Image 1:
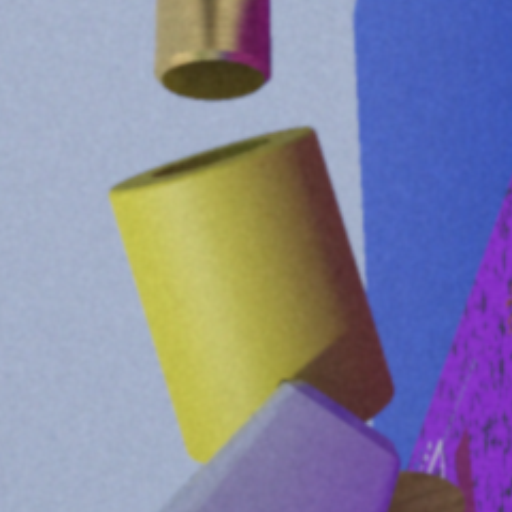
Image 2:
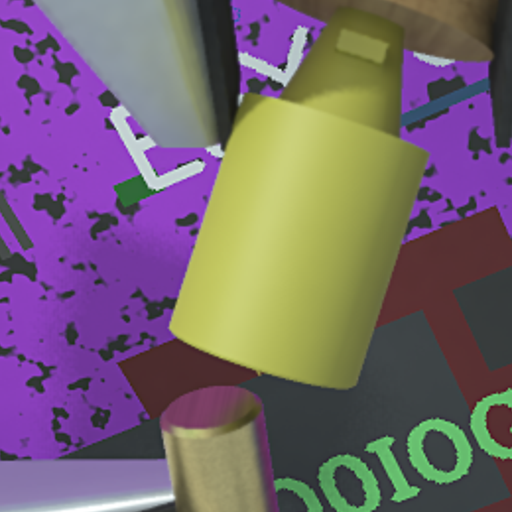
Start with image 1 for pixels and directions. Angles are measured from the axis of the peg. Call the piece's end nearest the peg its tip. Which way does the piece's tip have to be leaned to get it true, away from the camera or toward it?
Away
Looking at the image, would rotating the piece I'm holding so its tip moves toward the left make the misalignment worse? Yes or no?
Yes
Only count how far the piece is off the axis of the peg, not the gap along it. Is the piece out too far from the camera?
Yes
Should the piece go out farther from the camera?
No
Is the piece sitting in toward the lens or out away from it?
out
